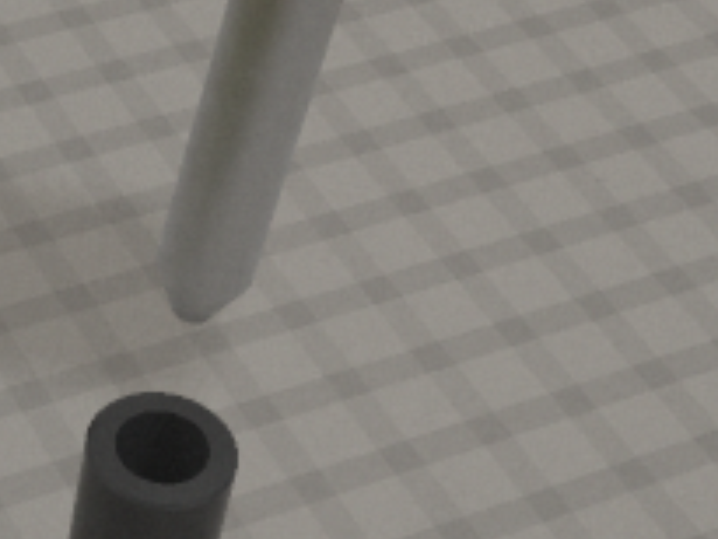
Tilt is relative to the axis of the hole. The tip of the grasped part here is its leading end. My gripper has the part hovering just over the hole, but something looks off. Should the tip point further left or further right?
Further right.
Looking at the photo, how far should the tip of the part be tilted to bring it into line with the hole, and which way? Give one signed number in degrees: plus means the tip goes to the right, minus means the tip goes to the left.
3.9°
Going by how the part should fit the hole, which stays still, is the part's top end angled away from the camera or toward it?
The top end is angled 6.3 degrees away from the camera.
